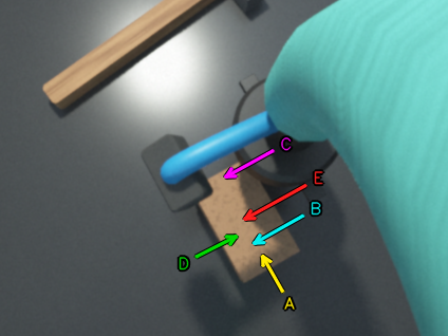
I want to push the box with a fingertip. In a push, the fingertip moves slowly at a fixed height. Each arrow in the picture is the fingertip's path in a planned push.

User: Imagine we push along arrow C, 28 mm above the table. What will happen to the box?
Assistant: It slides, and turns counterclockwise by about 25° (seen from above).
